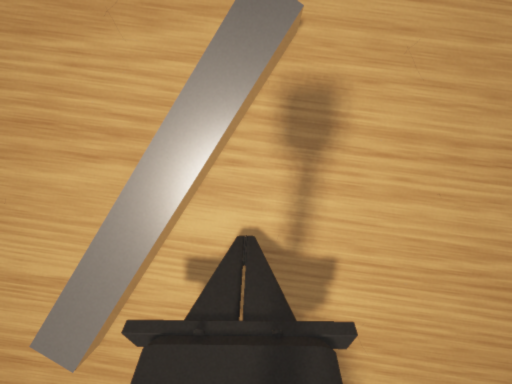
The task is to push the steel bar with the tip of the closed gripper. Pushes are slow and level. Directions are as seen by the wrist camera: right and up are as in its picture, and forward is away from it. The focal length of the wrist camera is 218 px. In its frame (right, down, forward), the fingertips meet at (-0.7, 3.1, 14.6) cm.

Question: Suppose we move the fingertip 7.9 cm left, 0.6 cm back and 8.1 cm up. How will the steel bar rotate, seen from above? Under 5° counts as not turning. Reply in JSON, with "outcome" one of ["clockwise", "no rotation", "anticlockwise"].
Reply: {"outcome": "anticlockwise"}

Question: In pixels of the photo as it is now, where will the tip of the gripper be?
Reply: (122, 113)

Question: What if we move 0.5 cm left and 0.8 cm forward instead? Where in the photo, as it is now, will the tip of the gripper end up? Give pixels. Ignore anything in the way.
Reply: (240, 235)
